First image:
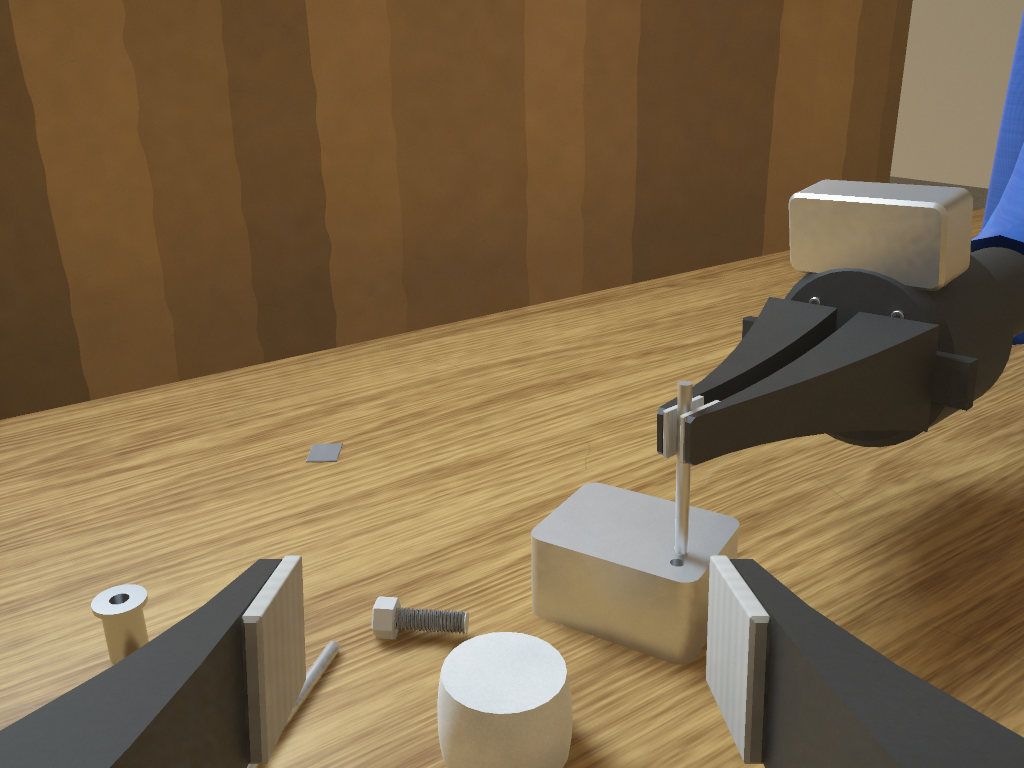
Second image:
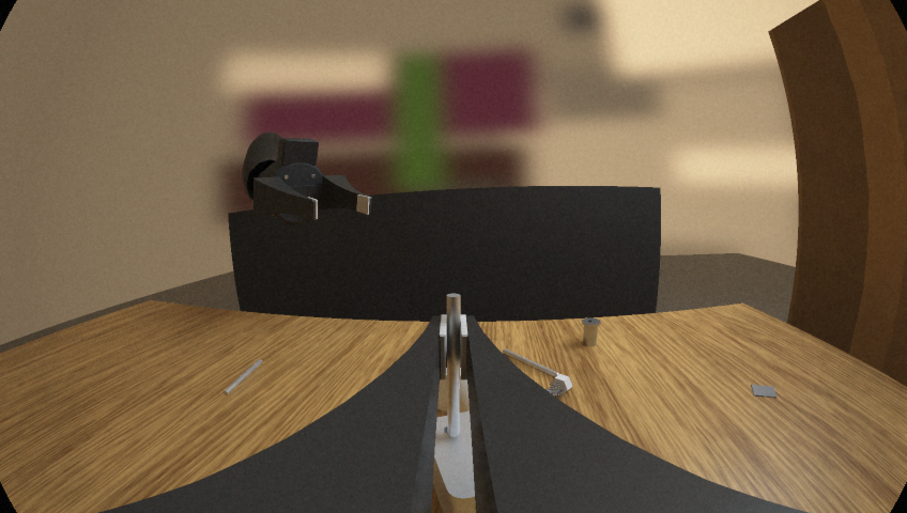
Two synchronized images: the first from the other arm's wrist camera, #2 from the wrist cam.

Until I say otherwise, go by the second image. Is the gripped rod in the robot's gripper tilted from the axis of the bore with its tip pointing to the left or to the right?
left
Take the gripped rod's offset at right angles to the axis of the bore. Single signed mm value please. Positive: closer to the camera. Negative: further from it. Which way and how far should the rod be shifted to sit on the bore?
-4.8
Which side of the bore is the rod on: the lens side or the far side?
the lens side
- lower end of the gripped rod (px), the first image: (681, 554)
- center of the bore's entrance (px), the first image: (677, 562)
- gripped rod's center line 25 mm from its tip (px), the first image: (682, 487)
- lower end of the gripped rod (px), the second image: (453, 436)
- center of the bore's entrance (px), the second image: (449, 429)
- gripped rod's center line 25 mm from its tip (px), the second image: (453, 387)
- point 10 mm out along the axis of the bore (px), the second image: (447, 411)
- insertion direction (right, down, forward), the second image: [0.05, 0.99, 0.14]
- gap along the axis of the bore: 0.2 mm
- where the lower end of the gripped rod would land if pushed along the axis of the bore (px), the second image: (453, 436)
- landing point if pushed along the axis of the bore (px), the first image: (681, 555)
